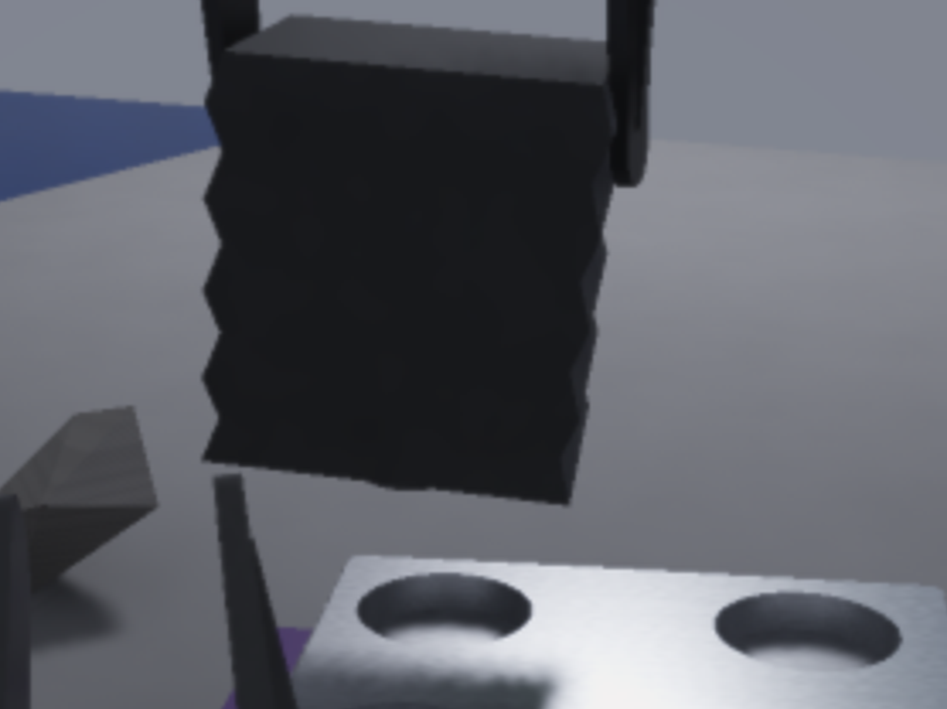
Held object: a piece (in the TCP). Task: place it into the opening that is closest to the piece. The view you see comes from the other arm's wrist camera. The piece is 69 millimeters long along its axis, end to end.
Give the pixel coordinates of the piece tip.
(404, 473)

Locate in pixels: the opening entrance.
(444, 608)

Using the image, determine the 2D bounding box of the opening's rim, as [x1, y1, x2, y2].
[356, 572, 533, 647]

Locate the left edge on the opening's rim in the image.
(356, 609)

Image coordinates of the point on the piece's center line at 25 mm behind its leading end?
(413, 330)

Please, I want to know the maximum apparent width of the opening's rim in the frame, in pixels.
177

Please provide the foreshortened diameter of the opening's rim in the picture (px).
75

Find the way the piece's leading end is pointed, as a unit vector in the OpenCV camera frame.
[-0.06, 0.89, 0.45]

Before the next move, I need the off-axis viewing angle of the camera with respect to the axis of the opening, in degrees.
65

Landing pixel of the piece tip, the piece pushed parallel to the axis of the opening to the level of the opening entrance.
(405, 613)

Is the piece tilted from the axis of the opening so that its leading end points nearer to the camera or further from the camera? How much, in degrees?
2° further

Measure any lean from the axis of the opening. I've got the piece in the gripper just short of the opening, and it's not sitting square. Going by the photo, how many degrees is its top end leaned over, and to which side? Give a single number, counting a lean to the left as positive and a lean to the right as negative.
-4°

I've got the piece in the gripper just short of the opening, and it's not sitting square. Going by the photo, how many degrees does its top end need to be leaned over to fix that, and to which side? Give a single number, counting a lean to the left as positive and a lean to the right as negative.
4°

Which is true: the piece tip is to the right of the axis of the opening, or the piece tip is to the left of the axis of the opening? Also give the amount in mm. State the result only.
7 mm left
